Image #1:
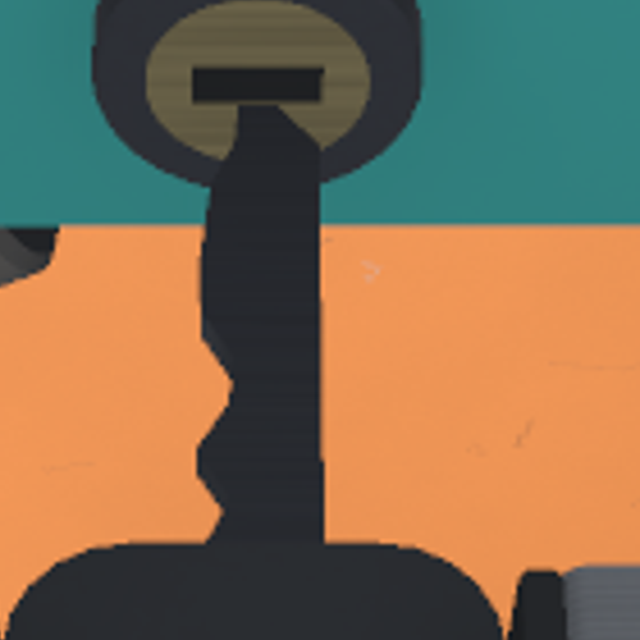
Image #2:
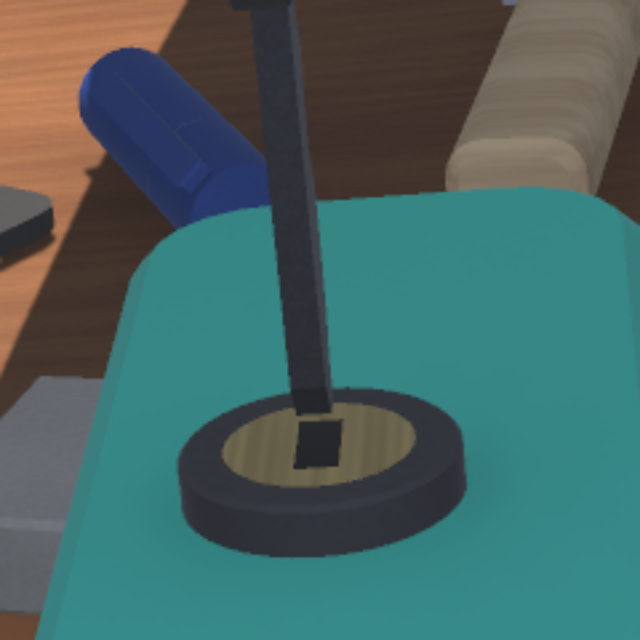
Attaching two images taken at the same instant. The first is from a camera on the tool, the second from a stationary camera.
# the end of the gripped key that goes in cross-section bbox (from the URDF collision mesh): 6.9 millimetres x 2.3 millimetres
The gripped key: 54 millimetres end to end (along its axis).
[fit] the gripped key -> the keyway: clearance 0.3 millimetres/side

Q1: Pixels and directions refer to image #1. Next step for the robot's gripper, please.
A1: It's lined up and straight, so guide it straight in.
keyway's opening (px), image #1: (257, 84)
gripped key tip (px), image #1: (257, 118)
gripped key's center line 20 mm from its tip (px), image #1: (255, 403)
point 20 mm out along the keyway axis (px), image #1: (255, 362)
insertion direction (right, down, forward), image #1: [0.00, -0.86, 0.51]
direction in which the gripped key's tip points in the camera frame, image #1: [0.00, -0.86, 0.51]
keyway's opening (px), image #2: (318, 444)
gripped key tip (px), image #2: (315, 408)
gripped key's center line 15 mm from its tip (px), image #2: (293, 195)
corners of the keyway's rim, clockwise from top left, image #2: (299, 422), (343, 419), (338, 467), (293, 470)
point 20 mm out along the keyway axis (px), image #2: (289, 161)
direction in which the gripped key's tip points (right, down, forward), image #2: [0.13, 0.89, 0.43]
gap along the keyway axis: 2.7 mm
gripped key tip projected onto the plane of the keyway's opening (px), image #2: (318, 444)
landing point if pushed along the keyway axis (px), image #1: (257, 84)
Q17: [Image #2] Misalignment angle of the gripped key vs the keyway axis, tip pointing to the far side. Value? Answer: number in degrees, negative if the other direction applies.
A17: 0
